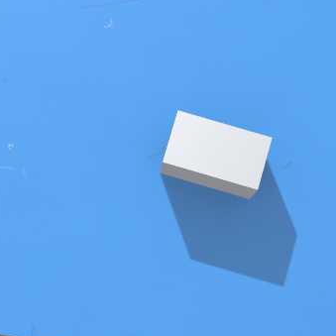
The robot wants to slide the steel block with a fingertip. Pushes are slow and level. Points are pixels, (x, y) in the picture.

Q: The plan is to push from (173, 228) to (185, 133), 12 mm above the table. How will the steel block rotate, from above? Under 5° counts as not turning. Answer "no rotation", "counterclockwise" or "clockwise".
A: clockwise
